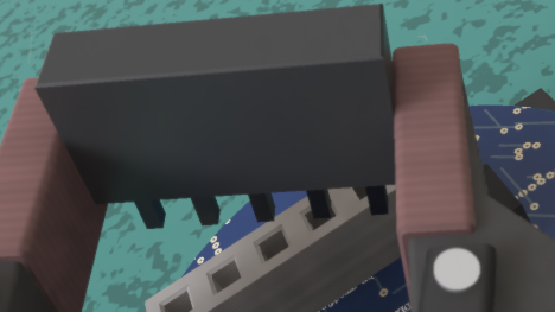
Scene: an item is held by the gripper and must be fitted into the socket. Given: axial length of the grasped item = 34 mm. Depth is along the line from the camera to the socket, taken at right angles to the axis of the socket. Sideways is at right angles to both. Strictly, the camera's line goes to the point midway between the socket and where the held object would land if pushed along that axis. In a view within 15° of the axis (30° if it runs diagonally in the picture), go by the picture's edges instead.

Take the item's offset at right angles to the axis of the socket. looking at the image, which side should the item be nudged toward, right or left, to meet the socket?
left

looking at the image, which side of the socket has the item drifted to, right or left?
right

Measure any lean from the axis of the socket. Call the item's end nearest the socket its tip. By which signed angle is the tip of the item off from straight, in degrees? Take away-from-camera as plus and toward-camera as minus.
+14°

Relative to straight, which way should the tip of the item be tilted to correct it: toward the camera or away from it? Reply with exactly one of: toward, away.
toward

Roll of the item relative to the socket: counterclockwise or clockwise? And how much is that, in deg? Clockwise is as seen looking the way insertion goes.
Clockwise, 26°

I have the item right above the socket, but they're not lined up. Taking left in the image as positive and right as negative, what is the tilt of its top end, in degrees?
-10°

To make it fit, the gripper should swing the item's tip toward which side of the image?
Right

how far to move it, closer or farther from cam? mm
farther, 1.4 mm

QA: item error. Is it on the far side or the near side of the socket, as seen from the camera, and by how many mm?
Near side, 1.4 mm
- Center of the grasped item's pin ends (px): [266, 214]
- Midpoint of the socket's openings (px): [271, 243]
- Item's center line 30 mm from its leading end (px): [217, 68]
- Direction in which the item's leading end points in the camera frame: [0.16, 0.75, 0.64]
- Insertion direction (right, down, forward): [0.42, 0.76, 0.49]
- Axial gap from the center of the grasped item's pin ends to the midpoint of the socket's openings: 6.1 mm
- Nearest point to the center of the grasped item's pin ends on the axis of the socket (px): [252, 217]
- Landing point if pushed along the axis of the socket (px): [285, 241]
